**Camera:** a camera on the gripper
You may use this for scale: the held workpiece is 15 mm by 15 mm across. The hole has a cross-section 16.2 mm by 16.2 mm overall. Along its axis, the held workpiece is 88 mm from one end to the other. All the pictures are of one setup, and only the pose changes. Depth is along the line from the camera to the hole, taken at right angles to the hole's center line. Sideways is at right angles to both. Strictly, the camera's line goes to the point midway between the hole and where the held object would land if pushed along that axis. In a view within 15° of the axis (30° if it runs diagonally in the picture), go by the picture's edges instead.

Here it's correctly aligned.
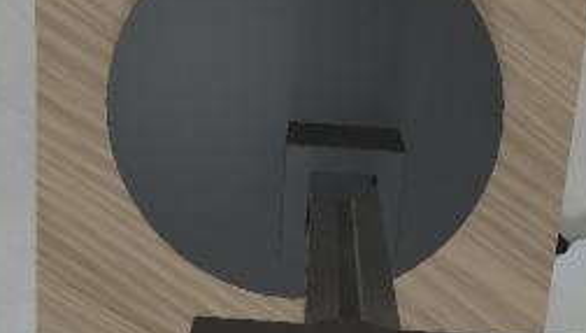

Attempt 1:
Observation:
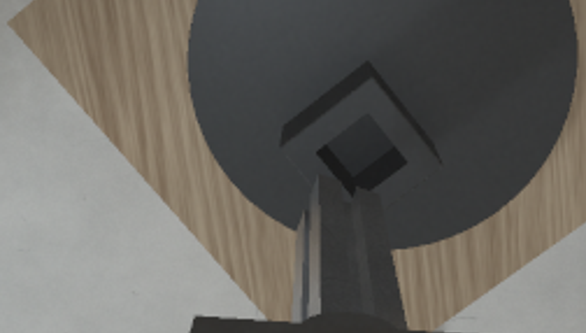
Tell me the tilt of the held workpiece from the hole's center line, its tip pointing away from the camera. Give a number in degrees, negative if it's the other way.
-0.2
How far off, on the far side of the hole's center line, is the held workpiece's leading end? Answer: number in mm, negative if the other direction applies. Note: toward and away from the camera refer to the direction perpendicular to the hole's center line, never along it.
8.6
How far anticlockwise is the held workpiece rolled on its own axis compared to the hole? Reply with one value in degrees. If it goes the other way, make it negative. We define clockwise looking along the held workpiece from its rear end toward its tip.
31.2
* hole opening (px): (361, 157)
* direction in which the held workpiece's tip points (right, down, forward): [-0.01, -0.25, 0.97]

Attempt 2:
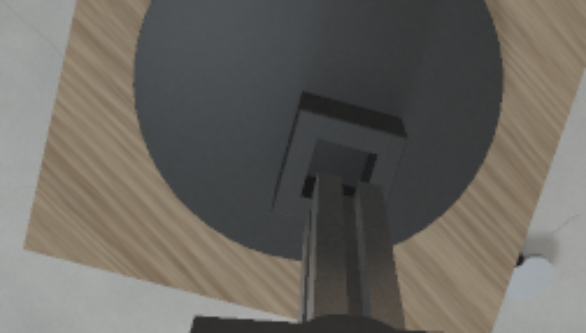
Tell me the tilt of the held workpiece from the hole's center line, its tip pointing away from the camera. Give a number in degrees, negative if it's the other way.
-1.0
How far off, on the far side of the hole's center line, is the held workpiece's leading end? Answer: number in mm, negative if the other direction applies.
0.1
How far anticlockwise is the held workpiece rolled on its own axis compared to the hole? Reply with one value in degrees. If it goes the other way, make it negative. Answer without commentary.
2.5
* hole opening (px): (338, 175)
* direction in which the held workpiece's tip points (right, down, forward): [0.00, -0.26, 0.97]

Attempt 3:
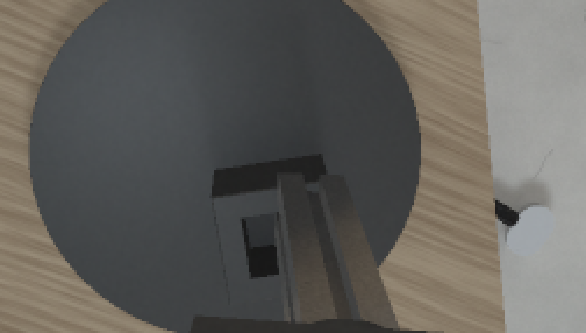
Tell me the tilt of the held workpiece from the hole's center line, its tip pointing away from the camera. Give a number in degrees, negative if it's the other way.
-1.3
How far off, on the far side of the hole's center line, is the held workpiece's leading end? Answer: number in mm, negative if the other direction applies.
-12.6
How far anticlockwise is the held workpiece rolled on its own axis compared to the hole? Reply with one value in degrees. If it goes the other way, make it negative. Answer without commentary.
-11.6
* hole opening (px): (278, 243)
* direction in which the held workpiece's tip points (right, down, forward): [-0.10, -0.27, 0.96]

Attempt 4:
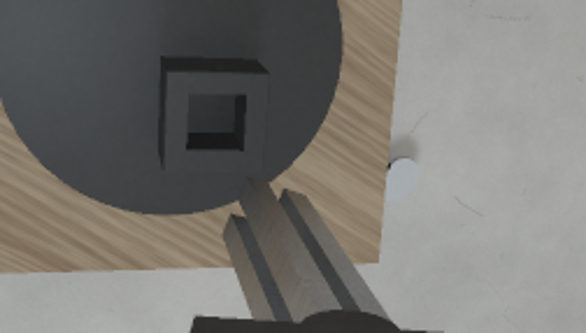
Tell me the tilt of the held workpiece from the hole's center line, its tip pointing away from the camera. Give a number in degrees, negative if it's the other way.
0.0
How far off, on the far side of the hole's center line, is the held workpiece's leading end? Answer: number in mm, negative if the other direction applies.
9.8
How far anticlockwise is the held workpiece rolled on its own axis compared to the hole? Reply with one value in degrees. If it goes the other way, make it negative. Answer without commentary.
-18.5
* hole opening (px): (216, 122)
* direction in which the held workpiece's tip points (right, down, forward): [-0.24, -0.24, 0.94]

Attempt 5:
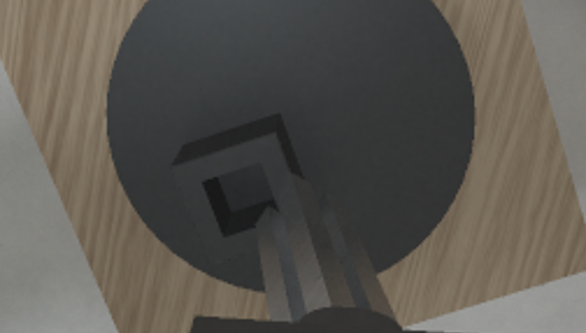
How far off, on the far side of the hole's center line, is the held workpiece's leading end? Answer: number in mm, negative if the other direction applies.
-7.7
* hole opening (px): (241, 200)
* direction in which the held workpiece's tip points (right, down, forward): [-0.13, -0.24, 0.96]

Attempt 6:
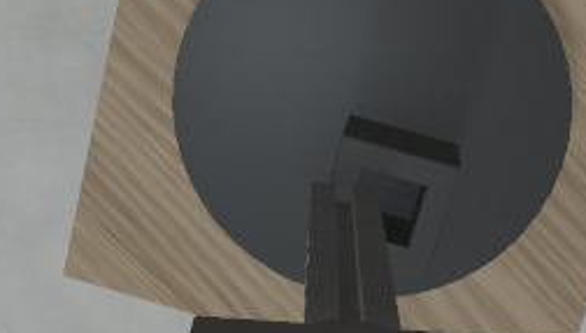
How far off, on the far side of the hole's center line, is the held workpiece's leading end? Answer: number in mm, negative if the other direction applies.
2.0
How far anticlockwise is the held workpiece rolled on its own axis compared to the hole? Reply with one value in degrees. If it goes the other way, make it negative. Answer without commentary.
10.5
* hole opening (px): (384, 208)
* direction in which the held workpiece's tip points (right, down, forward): [0.00, -0.24, 0.97]

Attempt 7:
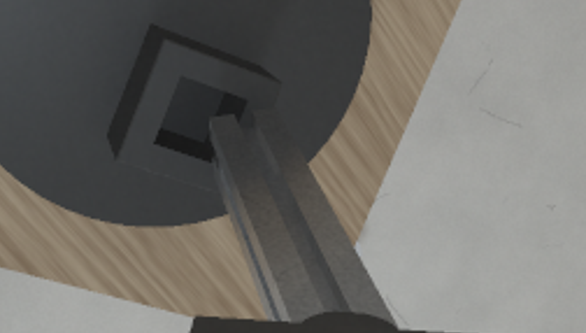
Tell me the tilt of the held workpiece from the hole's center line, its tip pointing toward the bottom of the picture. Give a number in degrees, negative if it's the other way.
-12.7
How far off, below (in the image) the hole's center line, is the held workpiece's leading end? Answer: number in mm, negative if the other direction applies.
4.7
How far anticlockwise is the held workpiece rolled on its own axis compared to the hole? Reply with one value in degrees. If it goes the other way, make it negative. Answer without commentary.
29.6
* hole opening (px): (201, 121)
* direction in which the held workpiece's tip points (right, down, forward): [-0.29, -0.45, 0.84]
